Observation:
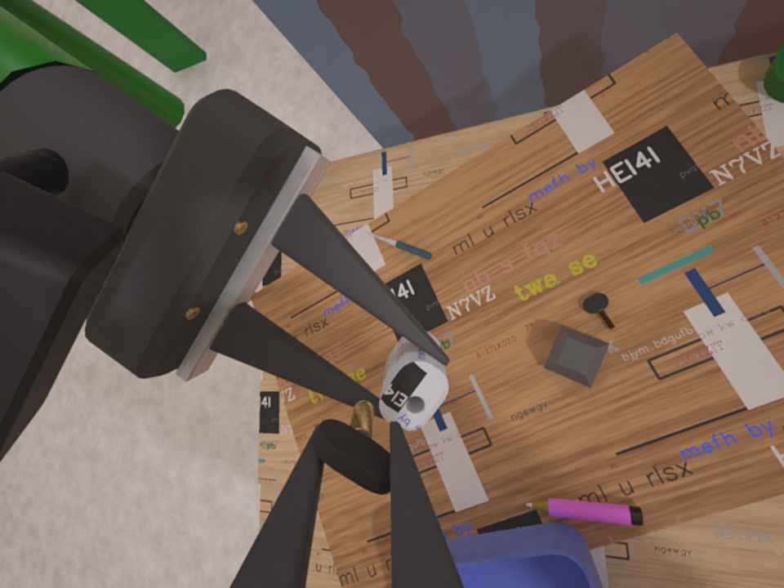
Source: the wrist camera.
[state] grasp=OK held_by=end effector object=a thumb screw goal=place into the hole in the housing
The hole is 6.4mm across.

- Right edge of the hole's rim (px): [424, 406]
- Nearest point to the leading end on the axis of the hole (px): [415, 441]
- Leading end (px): [363, 410]
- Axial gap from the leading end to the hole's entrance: 21.9 mm
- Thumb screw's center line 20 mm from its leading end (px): [358, 443]
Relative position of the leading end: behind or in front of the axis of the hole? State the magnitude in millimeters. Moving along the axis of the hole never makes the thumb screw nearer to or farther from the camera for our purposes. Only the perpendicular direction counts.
In front, 8.0 mm
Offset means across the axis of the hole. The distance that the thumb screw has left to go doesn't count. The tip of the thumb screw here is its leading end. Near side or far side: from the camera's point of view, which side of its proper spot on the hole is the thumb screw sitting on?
Near side
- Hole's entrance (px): [415, 405]
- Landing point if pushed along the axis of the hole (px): [371, 378]
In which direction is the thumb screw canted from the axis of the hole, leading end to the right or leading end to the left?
Left
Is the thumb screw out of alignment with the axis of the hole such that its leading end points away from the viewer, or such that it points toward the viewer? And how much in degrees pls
Away, 6°
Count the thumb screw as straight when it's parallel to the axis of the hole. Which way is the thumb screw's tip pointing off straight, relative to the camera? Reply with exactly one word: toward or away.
away
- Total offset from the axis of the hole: 17.5 mm
